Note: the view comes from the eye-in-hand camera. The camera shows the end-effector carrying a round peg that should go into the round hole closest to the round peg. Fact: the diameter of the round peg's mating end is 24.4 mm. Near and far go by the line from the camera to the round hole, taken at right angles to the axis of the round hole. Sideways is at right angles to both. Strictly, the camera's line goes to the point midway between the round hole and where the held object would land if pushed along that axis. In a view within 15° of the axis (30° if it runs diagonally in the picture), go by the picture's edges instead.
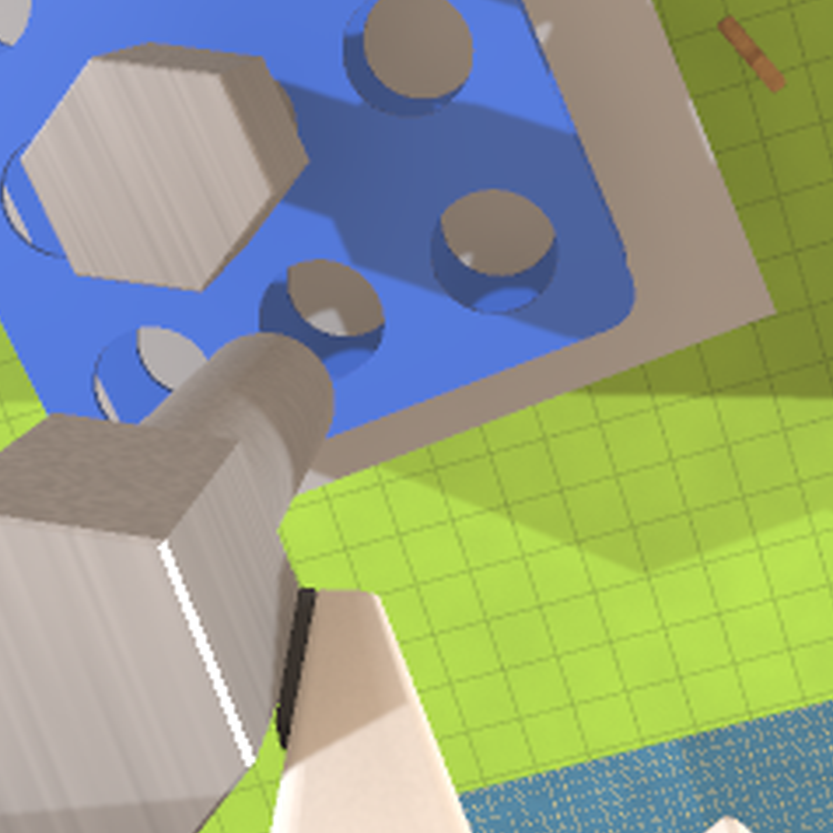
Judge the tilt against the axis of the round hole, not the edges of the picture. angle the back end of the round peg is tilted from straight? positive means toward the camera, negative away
+6.8°
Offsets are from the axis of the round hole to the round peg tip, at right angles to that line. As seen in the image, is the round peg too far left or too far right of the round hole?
Too far left
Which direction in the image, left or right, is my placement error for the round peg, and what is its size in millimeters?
Left, 1.3 mm
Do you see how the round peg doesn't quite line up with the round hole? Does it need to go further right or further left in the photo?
It needs to go further right.
